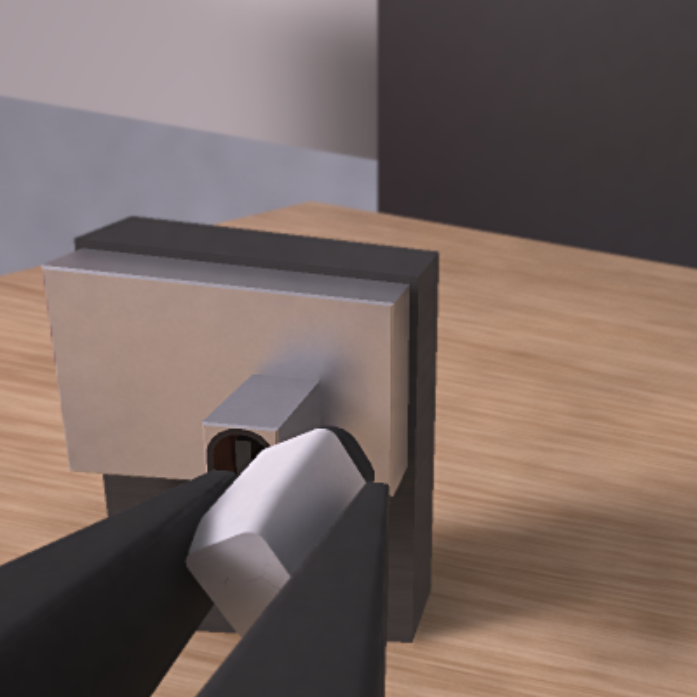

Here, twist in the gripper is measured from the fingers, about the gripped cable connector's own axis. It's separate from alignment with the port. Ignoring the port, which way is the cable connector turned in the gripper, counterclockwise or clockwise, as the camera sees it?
It's turned counterclockwise in the gripper.
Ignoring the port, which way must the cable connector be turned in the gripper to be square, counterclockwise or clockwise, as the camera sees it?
It must be turned clockwise in the gripper.
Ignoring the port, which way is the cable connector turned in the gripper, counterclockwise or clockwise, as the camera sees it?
It's turned counterclockwise in the gripper.
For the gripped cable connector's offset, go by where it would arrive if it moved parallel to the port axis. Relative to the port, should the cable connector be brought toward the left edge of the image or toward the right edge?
It should be brought toward the left edge.
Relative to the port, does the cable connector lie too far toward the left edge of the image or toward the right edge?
It lies too far toward the right edge.
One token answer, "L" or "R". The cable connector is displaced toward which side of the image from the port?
R
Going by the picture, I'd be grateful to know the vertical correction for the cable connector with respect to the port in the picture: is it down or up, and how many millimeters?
Down, 8.4 mm
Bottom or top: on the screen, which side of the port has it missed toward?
top
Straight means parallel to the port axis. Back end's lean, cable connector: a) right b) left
b
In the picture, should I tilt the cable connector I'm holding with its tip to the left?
Yes
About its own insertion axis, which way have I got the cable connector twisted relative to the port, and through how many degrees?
Counterclockwise, through 29 degrees.
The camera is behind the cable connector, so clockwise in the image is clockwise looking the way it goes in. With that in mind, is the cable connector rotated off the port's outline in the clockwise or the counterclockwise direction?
It's rotated off in the counterclockwise direction.
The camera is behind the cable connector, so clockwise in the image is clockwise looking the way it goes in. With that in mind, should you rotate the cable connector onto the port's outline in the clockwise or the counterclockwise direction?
Rotate it in the clockwise direction.
